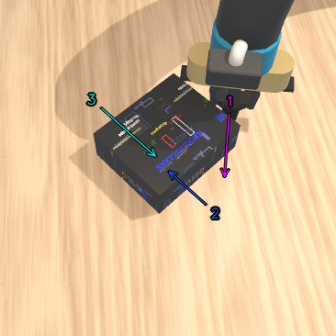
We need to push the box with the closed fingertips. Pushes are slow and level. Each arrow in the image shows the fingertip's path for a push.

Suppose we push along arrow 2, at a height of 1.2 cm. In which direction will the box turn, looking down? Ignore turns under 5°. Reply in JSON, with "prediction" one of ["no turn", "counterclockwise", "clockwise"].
{"prediction": "clockwise"}
